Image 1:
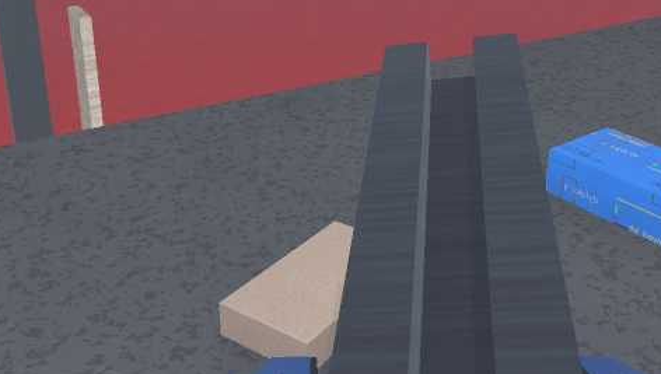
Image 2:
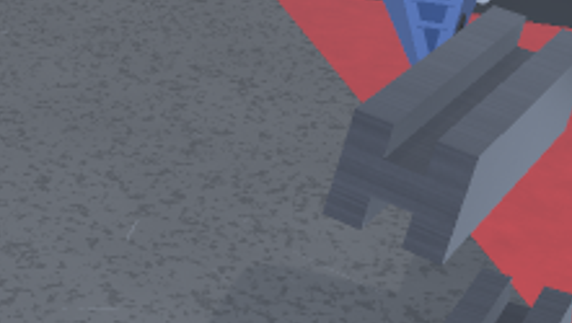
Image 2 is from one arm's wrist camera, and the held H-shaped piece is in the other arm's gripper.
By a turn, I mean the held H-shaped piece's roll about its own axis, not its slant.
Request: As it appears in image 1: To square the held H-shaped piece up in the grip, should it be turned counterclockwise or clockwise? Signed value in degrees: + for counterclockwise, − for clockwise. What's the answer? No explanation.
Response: -10

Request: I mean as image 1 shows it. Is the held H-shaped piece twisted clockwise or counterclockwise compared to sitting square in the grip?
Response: Counterclockwise

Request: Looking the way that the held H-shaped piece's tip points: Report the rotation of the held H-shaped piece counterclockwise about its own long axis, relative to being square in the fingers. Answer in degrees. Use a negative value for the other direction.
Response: 10

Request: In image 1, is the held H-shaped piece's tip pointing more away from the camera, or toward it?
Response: Away
